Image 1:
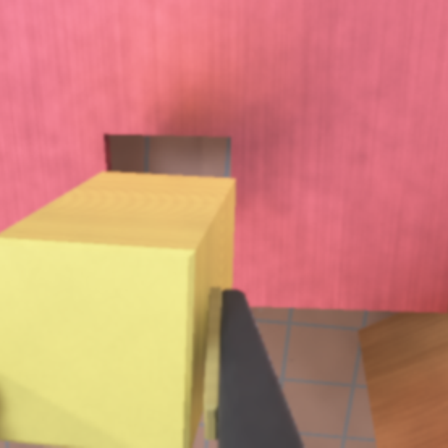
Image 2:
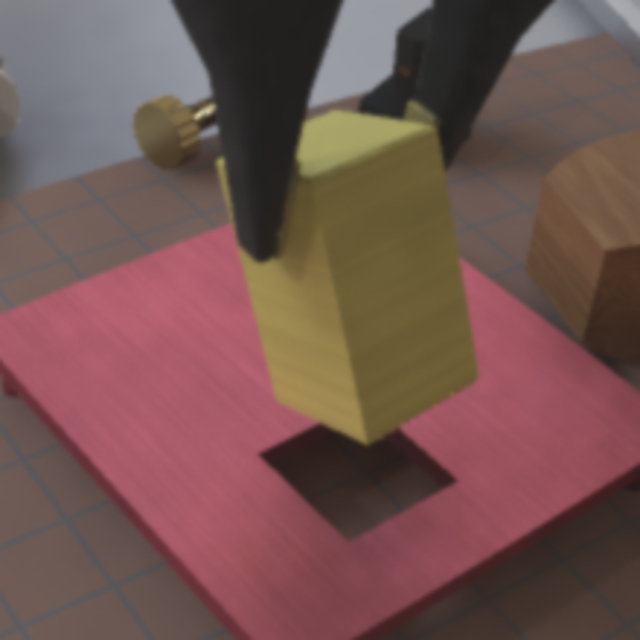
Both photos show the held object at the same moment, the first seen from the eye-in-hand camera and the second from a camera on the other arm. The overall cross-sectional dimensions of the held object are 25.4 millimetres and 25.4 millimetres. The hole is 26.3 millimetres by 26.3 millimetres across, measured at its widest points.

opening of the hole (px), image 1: (169, 190)
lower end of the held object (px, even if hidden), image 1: (167, 241)
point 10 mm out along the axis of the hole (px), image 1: (162, 217)
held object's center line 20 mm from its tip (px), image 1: (141, 276)
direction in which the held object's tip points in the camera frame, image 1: [0.11, -0.02, 0.99]
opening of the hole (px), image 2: (358, 467)
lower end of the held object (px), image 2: (377, 393)
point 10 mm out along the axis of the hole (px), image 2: (363, 427)
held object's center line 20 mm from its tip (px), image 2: (356, 289)
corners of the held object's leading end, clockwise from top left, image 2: (282, 404), (384, 348), (474, 383), (368, 444)
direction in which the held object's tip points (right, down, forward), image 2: [0.24, 0.82, 0.51]
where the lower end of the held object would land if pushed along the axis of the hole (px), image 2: (367, 463)
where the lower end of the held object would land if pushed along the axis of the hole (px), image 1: (178, 192)
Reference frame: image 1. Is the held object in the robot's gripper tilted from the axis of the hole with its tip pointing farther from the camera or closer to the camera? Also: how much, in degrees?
19° farther
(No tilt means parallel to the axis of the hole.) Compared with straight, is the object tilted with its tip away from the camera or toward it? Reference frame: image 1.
It's tilted with its tip away from the camera.
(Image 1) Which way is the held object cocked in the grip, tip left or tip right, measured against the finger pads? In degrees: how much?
6° right
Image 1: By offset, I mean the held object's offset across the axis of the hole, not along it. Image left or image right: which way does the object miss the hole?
Image right
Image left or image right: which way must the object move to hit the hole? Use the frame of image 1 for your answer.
Image left
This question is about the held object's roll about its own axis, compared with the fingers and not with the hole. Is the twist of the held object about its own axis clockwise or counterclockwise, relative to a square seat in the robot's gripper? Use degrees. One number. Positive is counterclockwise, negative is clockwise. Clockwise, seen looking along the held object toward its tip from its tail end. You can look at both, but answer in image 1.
-2
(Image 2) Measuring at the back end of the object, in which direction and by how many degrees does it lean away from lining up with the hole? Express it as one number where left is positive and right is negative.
+17°
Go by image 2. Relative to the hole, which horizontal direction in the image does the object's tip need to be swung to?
Left
